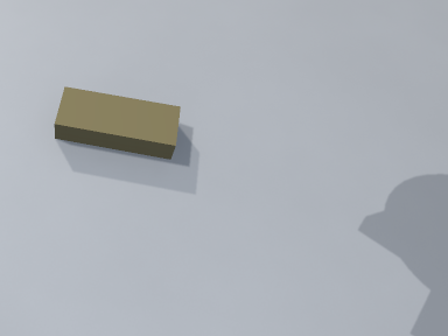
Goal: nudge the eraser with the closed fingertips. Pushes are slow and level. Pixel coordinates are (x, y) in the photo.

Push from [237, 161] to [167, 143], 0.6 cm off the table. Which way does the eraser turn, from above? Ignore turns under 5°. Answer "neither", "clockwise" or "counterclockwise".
neither
